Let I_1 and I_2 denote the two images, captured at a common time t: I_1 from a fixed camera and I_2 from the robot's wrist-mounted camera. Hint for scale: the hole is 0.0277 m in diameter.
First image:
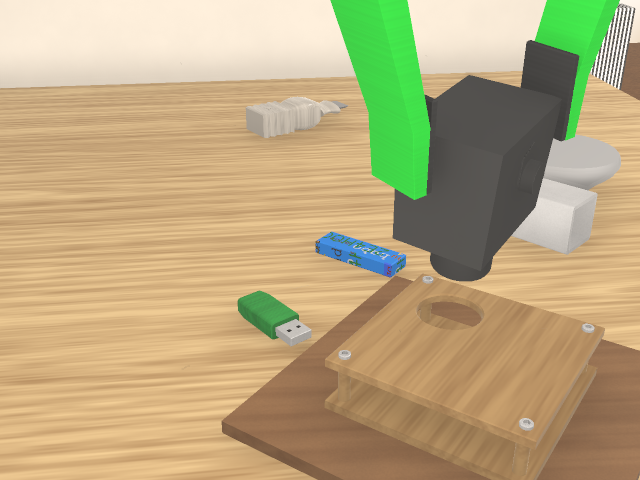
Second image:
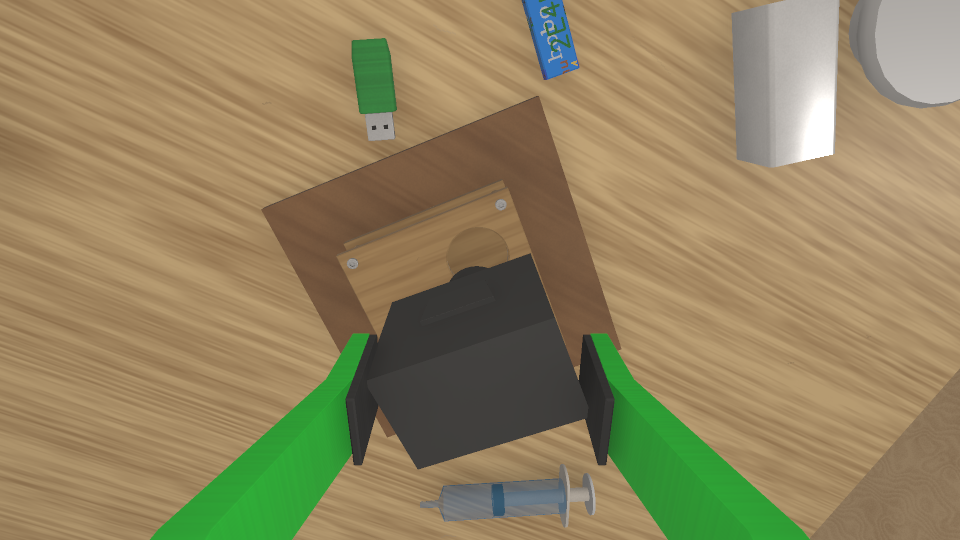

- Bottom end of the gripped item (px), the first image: [460, 264]
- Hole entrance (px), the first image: [449, 310]
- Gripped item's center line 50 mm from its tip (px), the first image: [477, 151]
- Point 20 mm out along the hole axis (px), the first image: [453, 269]
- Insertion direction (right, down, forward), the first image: [0.00, 0.90, 0.44]
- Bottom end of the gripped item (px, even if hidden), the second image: [476, 291]
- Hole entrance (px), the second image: [478, 258]
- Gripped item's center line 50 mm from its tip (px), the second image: [479, 366]
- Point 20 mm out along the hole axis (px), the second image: [481, 273]
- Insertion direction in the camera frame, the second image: [-0.08, -0.33, 0.94]
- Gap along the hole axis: 25.6 mm
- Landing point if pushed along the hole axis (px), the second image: [472, 270]
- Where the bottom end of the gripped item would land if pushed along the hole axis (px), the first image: [454, 318]
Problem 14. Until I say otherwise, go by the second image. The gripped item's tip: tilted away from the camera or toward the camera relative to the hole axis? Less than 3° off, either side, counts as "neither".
Toward
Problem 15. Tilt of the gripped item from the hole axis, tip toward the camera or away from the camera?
Toward
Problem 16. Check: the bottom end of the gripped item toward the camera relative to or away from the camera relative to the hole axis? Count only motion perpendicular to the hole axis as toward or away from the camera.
Away
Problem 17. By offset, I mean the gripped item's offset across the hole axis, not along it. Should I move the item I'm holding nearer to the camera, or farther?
I should move it nearer.
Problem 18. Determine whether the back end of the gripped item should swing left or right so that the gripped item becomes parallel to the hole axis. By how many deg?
Right, 4°
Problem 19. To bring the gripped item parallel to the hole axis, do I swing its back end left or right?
Right
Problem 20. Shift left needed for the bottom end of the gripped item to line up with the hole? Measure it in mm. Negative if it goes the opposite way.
-3.6
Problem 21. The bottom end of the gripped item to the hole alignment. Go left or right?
Right
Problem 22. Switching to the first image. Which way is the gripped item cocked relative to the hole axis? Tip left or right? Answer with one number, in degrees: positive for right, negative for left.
-3
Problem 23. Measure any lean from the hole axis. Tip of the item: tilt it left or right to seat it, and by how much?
Right by 3°
